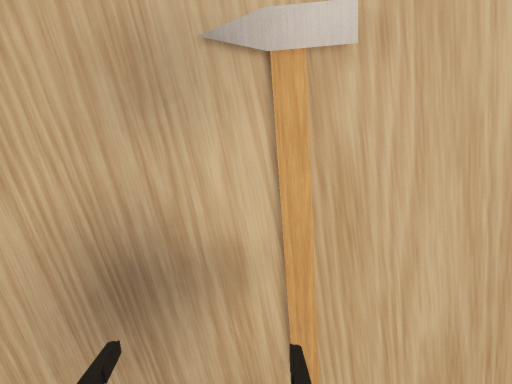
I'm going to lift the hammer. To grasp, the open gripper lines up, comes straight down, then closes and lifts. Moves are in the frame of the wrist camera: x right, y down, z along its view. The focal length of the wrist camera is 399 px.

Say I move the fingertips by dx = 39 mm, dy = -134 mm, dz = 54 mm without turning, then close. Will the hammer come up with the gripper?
Yes

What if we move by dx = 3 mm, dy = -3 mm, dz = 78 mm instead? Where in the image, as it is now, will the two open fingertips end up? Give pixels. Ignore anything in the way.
(168, 293) and (283, 294)
